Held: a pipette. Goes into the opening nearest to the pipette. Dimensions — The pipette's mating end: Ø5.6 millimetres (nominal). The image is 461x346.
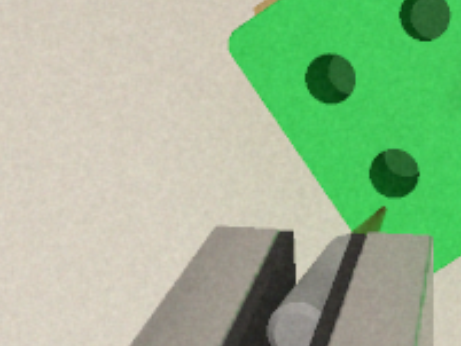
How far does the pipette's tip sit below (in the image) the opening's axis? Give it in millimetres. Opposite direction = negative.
3.6

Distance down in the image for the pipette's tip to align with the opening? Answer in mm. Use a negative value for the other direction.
-3.6

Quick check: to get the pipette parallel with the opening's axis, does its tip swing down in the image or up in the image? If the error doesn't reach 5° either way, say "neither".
neither

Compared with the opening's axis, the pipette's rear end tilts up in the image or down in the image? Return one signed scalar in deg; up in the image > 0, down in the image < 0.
-3

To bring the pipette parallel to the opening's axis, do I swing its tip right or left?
Left

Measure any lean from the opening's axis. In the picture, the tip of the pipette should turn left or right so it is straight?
left
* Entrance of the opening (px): x=394, y=173
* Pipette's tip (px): x=383, y=209
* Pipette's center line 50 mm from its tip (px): x=335, y=279
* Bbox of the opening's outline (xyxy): [369, 148, 419, 198]
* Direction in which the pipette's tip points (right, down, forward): [0.04, -0.24, 0.97]
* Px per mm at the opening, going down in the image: 5.4
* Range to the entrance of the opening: 25.6 cm
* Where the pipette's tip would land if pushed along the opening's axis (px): x=393, y=193
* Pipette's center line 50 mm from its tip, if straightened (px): x=354, y=259
